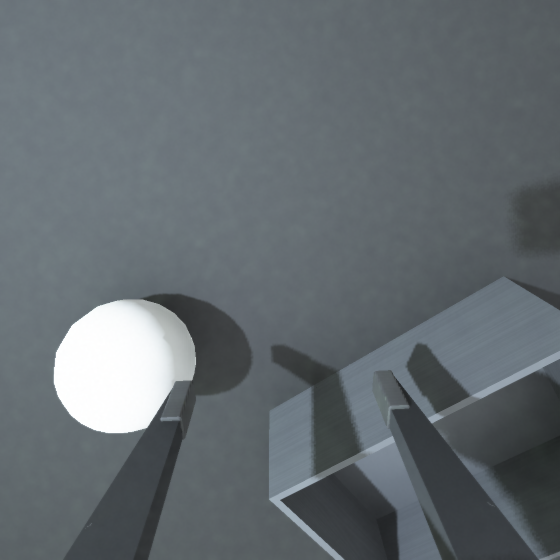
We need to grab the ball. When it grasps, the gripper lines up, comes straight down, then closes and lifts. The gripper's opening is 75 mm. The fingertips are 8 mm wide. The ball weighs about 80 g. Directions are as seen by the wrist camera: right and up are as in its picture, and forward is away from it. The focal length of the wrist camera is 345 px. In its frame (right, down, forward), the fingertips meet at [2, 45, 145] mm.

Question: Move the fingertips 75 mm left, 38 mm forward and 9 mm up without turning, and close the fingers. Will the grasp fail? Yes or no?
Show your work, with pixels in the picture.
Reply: Open fingertips: [70, 350] and [212, 343]
Their height above the table: 19 mm
Way in: clear.
The fingers overlap it by 44 mm from their tips.
Width at the pads: 63 mm
Once gripped, the pads press on it head-on.
Weight: about 80 g
Center of mass: [130, 363], 1 mm horizontally from the middle of where it's gripped
The pads can hold that.
Answer: No

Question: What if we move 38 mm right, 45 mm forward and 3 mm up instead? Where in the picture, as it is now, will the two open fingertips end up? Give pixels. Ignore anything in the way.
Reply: [284, 359] and [420, 352]
